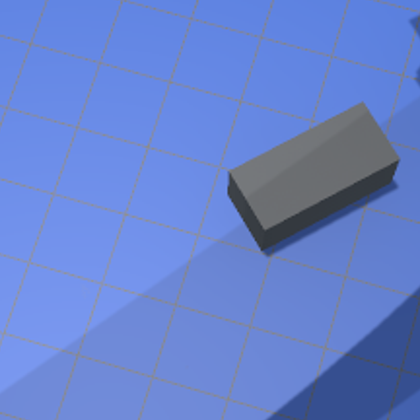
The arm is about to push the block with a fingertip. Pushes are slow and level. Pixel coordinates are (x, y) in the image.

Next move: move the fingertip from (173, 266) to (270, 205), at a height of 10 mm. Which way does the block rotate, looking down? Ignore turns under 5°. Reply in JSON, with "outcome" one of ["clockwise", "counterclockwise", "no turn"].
{"outcome": "no turn"}

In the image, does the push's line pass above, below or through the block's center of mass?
Through it

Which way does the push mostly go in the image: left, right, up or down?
right
